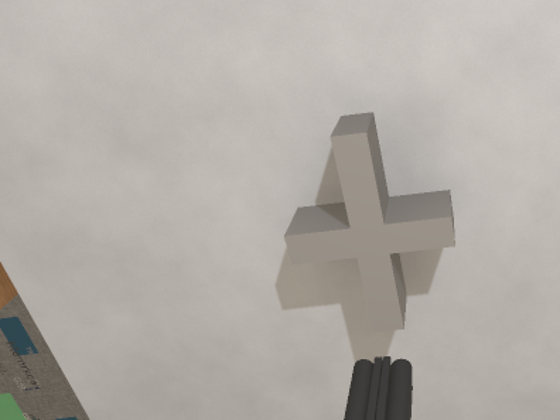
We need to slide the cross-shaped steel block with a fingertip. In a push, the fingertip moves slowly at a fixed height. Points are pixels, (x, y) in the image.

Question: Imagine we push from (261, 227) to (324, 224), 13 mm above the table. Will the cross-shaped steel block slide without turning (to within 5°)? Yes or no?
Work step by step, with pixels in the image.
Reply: In the image, it goes mostly right.
The center of mass is at (373, 226). Projected to the push's height, it's at (374, 222).
The push's line passes through the center of mass.
Pushing right, through the center of mass, slides it with almost no turn.
Answer: Yes
